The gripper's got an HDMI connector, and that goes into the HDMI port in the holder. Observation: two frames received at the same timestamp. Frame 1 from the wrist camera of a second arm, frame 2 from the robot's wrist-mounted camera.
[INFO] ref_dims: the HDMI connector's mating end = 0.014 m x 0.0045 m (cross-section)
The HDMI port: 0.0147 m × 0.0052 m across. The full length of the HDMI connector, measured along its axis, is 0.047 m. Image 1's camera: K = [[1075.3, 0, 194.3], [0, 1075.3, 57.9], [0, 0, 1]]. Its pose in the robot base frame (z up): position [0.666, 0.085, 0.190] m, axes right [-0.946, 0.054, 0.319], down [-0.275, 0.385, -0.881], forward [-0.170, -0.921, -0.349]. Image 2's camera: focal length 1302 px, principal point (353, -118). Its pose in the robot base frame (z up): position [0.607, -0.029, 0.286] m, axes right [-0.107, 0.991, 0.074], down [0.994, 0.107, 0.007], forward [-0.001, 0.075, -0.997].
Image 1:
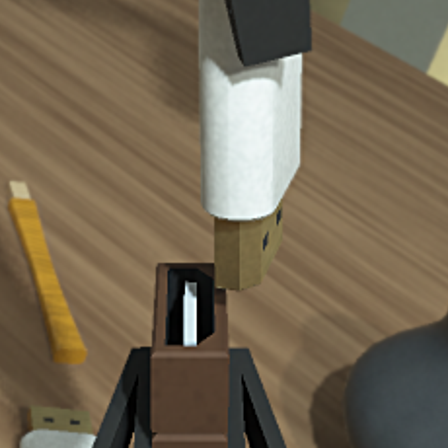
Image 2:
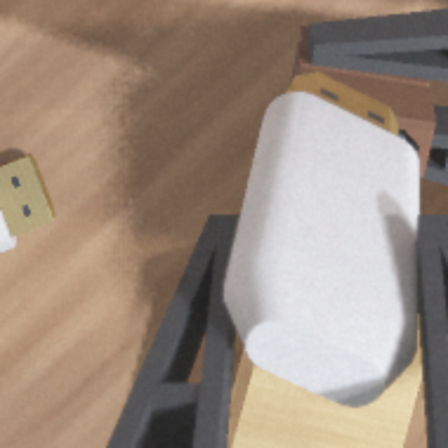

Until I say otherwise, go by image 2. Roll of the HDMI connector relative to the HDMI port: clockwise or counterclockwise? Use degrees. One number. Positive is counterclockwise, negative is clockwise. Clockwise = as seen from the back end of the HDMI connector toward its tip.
-17
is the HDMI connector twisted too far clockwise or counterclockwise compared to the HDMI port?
clockwise
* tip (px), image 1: (252, 260)
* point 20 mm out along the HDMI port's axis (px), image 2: (364, 233)
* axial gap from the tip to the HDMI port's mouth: 0.0036 m
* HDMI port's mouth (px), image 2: (360, 141)
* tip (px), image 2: (346, 103)
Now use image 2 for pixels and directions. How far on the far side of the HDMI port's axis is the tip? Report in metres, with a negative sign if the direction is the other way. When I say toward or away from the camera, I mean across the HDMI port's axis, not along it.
-0.0073
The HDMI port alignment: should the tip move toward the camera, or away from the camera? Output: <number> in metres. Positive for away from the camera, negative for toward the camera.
+0.0073
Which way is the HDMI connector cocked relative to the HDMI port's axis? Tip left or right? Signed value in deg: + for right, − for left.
+4
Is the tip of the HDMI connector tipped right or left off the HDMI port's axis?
right
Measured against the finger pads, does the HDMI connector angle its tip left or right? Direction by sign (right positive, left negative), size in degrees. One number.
+4
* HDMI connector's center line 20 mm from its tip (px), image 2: (335, 194)
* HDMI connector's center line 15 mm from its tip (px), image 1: (252, 134)
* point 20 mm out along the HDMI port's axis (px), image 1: (191, 139)
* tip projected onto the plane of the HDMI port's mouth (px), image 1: (251, 288)
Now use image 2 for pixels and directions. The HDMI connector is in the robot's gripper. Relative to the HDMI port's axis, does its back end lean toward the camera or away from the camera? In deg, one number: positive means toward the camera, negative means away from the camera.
0
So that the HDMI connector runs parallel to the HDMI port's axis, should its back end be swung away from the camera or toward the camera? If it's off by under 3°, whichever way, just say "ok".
ok
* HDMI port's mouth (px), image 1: (190, 304)
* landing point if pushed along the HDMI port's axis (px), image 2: (345, 89)
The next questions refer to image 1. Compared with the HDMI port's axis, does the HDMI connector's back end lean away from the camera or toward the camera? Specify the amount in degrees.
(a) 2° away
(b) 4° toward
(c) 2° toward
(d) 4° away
d
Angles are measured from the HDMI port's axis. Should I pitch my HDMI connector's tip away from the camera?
Yes.
